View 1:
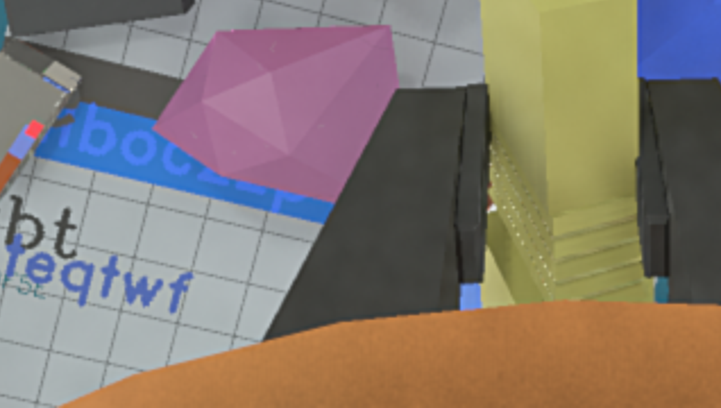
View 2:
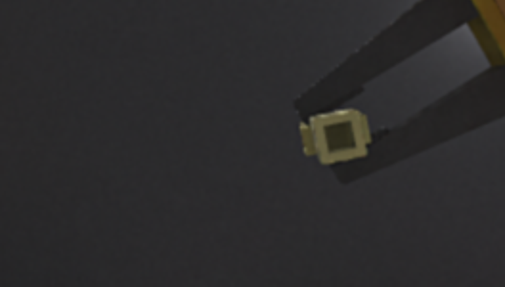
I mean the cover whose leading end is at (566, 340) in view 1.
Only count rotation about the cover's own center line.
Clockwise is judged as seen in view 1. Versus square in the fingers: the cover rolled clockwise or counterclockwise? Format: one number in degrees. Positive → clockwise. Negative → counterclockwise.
-19
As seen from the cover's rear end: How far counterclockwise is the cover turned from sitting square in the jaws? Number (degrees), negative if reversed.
19
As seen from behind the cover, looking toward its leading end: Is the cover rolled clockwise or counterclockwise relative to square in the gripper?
counterclockwise
